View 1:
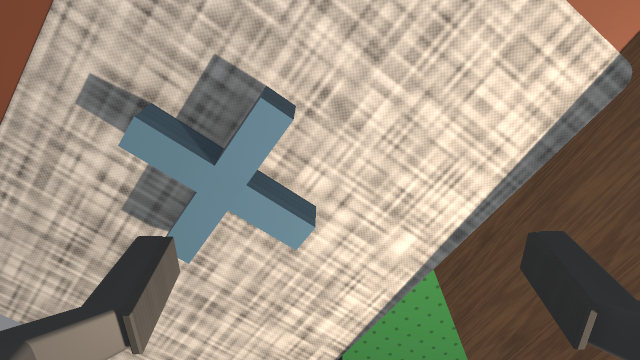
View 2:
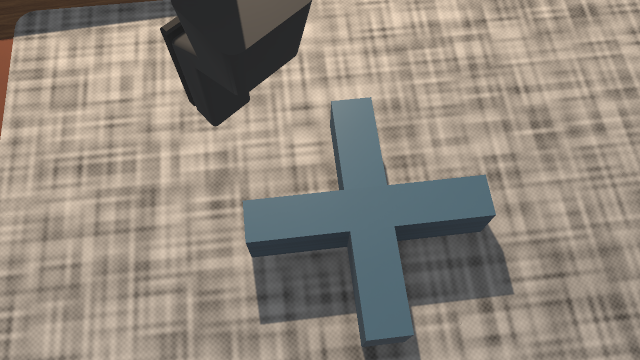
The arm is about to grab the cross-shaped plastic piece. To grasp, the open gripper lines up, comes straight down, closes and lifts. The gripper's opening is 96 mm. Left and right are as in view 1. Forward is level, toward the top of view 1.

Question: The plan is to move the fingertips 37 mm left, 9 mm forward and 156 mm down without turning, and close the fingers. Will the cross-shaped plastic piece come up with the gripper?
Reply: No.

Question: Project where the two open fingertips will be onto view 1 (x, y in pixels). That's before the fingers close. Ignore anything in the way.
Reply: (190, 85) and (351, 83)

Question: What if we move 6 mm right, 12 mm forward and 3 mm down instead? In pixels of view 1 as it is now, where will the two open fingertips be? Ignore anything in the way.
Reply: (196, 213) and (550, 208)

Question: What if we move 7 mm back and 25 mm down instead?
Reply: (202, 226) and (487, 223)

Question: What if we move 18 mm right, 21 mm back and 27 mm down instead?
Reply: (259, 258) and (529, 255)

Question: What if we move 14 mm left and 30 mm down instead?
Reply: (163, 201) and (444, 198)

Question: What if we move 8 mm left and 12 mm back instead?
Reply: (154, 286) and (485, 283)
